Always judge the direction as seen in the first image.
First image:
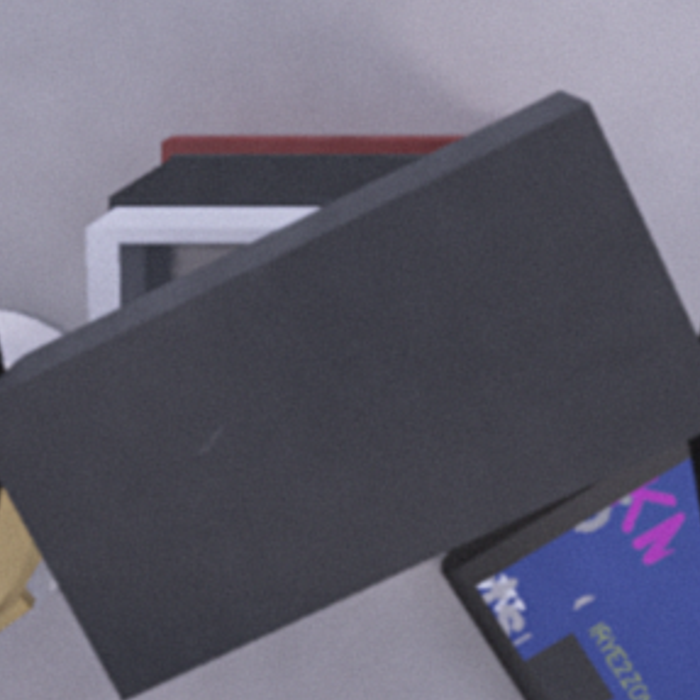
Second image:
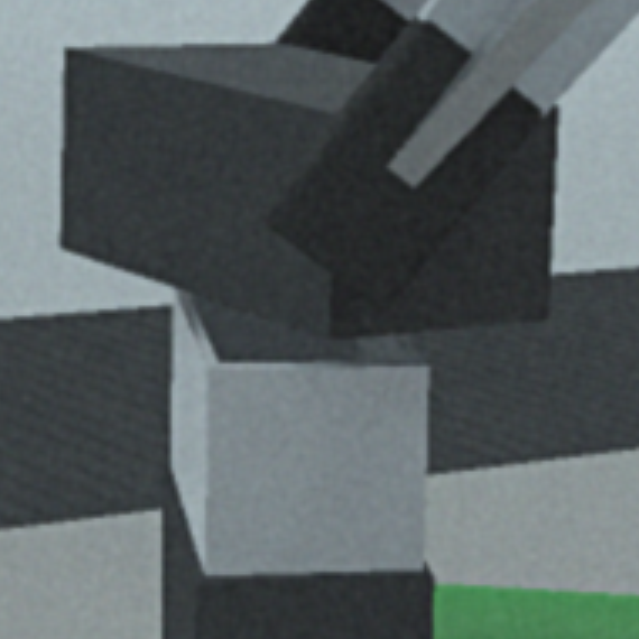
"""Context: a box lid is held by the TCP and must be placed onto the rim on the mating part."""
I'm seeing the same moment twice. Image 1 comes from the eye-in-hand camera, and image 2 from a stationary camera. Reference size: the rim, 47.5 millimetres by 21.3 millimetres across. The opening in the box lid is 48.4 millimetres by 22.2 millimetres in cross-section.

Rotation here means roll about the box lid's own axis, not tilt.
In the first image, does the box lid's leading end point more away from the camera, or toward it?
Away
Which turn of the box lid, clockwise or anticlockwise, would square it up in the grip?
Clockwise
